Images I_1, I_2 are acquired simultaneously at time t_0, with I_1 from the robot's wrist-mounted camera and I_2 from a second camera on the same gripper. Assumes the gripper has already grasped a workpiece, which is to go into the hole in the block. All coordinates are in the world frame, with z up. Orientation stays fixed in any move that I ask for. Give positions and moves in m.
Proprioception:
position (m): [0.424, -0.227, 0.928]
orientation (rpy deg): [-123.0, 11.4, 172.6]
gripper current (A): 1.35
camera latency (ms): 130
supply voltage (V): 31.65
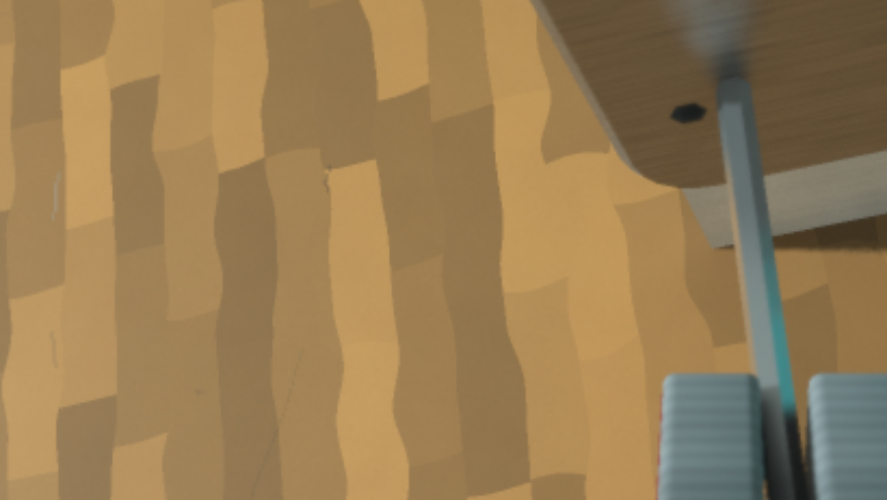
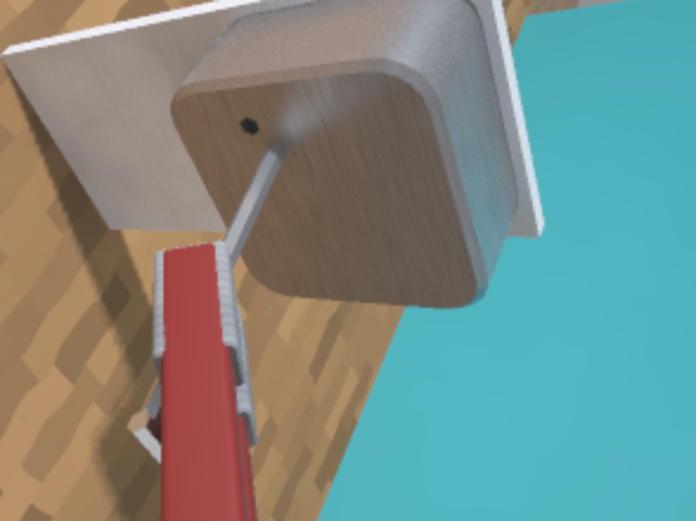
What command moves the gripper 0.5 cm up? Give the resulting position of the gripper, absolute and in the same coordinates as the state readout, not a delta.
[0.424, -0.227, 0.933]
